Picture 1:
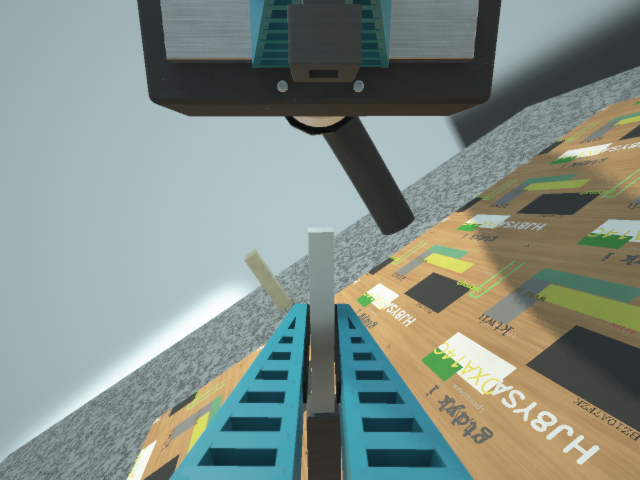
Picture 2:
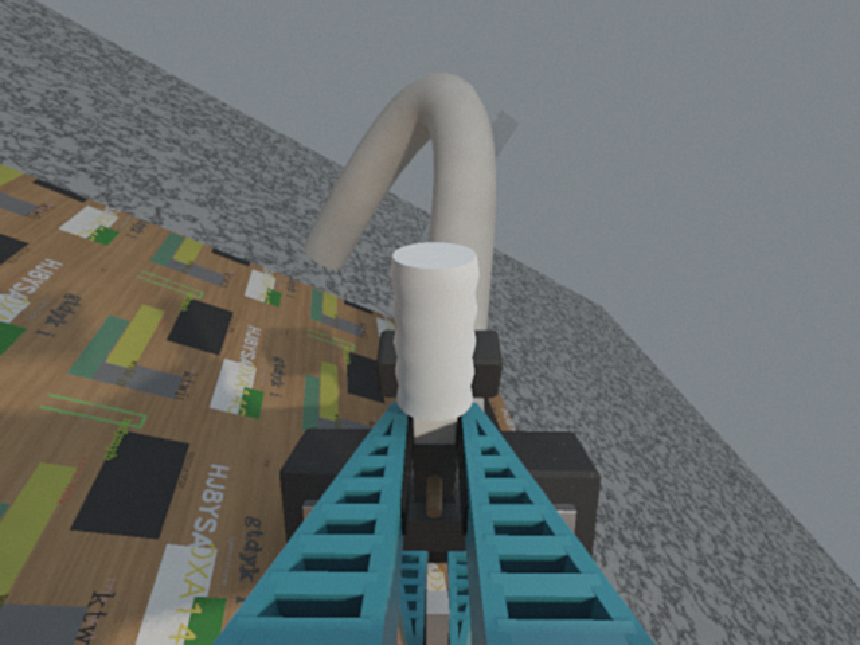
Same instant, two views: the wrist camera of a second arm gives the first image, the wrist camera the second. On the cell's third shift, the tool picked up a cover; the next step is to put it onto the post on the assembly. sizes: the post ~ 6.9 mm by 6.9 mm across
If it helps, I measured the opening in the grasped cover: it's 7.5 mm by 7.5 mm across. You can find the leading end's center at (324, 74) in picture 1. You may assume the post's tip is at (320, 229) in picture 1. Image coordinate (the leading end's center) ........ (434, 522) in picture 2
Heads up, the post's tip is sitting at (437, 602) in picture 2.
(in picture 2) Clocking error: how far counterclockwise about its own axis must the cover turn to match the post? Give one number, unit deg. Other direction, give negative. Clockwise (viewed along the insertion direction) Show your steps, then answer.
Across its leading end, its midline runs from (403, 522) to (465, 522)
Matched to the post, that would run from (403, 523) to (465, 521)
So it's rolled about 2° clockwise
So: 2
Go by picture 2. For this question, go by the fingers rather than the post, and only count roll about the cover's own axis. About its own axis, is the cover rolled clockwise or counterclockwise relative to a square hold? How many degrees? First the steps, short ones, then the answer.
Across its leading end, its midline runs from (403, 522) to (465, 522)
Square in the fingers, that would run from (403, 522) to (465, 522)
So it's rolled about 0°
So: 0°
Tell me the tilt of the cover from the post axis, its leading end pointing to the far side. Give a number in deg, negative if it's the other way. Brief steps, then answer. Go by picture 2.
If it were straight, the cover would be seen about 36° from end-on
It's seen about 36° from end-on
Its rear end leans 36 - 36 = 0°
So: 0
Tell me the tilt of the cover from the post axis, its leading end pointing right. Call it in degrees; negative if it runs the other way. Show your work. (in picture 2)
Leading end at (434, 522)
50 mm back along its center line: (434, 366)
If it were straight, that would be at (436, 367)
The difference has a component of 2.2 px left
At about 4.78 px/mm, that's 2.2 / 4.78 = 0.5 mm
Its rear end leans asin(0.5 / 50) = 1° that way, so its leading end points right
So: 1
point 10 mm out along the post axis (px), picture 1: (320, 193)
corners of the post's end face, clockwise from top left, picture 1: (308, 227), (332, 227), (334, 232), (308, 232)
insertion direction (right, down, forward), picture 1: [0.01, 0.97, 0.24]
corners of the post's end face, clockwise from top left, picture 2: (426, 591), (448, 590), (449, 613), (426, 614)
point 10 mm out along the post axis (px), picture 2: (438, 583)
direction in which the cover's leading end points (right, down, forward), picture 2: [0.00, 0.87, 0.48]
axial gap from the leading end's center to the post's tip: 39.7 mm
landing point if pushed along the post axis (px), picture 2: (433, 605)
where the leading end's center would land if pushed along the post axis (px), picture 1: (325, 228)
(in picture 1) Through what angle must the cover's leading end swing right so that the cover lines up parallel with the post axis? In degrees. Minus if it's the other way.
1
